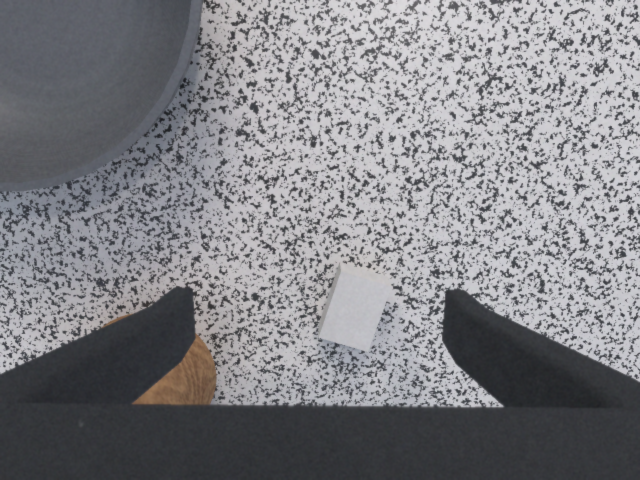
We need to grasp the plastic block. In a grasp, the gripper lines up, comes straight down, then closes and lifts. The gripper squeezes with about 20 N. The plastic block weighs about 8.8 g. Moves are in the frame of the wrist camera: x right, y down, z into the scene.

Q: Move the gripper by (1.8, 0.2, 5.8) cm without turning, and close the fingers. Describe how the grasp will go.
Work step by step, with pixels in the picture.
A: Open fingertips: (270, 297) and (449, 299)
Their height above the table: 0.5 cm
Way in: clear.
The fingers overlap it by 0.9 cm from their tips.
Width at the pads: 2.7 cm
Once gripped, the pads press on it head-on.
Weight: about 8.8 g
Center of mass: (353, 306), 0.3 cm horizontally from the middle of where it's gripped
The pads can hold that.
Answer: It's held firmly, and lifts cleanly.

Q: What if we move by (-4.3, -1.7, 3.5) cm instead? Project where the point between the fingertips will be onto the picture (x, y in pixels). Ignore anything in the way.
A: (209, 257)

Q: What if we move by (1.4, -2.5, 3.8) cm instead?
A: (353, 238)
